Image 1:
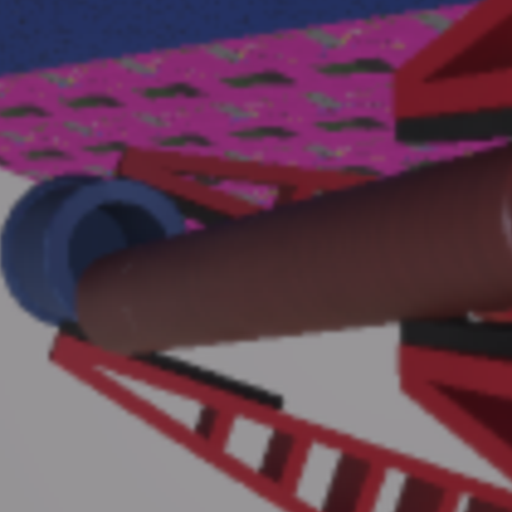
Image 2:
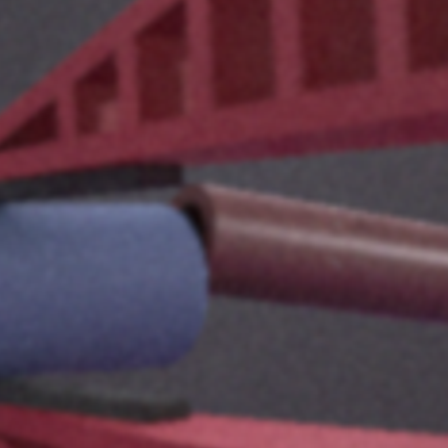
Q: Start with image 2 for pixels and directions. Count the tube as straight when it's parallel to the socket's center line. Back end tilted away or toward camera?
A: toward

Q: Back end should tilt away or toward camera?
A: away

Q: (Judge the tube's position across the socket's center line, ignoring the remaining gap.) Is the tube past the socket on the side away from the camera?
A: No

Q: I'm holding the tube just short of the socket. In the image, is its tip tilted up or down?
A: Up

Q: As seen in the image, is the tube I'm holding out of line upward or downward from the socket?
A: upward

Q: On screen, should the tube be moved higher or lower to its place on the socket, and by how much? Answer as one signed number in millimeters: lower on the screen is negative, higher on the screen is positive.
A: -6 mm

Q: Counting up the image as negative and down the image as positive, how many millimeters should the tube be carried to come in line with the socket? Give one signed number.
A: +6 mm
